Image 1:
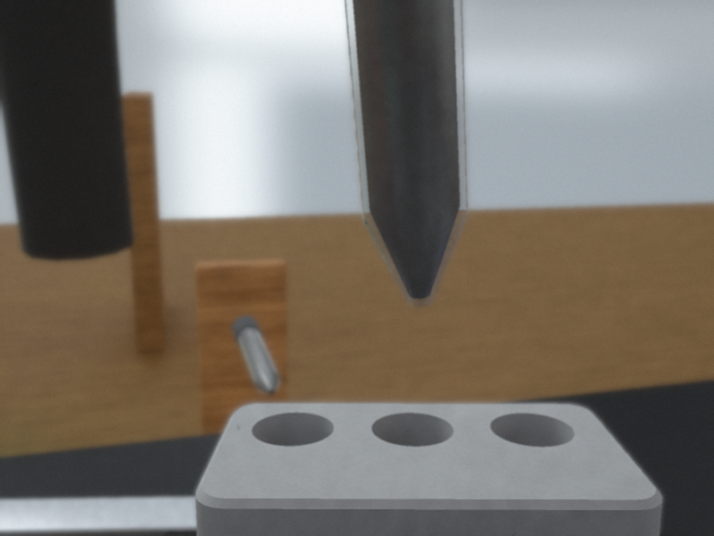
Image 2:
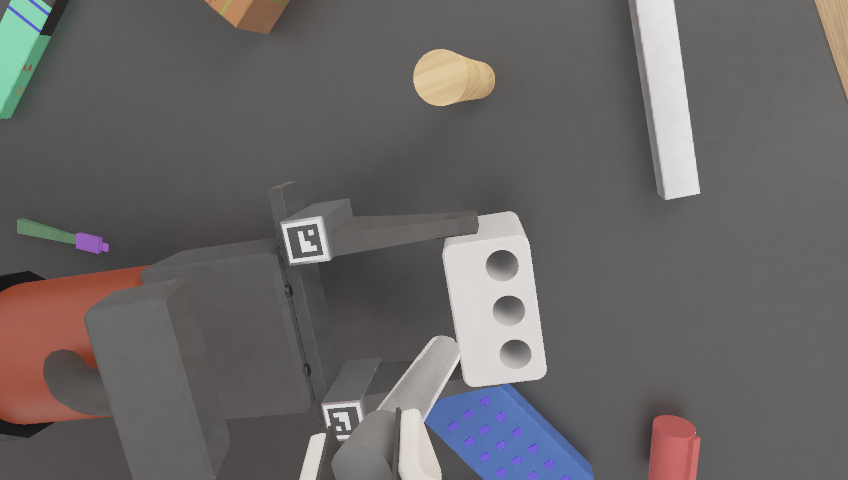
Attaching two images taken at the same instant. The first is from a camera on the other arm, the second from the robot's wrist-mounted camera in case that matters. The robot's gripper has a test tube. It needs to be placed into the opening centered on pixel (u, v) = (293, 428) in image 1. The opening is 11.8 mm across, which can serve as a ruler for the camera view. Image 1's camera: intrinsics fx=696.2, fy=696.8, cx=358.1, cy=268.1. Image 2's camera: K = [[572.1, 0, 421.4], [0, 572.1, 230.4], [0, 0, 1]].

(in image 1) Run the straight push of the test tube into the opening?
Not yet. Swing the test tube's rear end 5 deg right and 11 deg away from the camera, pivoting on its tip. Shift the test tube 15.7 mm left and 20.9 mm away from the camera. Then guide it straight in.
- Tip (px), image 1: (419, 301)
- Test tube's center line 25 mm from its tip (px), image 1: (406, 62)
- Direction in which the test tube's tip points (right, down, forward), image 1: [0.08, 0.93, 0.36]
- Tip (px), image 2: (450, 341)
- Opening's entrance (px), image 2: (502, 265)
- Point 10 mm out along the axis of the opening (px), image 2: (503, 273)
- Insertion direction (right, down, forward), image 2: [0.08, -0.22, 0.97]
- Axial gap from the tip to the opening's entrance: 23.7 mm
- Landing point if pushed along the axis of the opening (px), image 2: (452, 315)
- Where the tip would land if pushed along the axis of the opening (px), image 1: (416, 502)
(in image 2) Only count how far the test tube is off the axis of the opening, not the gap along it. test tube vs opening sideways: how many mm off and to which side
18.6 mm, left
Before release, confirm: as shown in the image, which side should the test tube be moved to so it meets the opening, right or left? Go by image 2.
Right
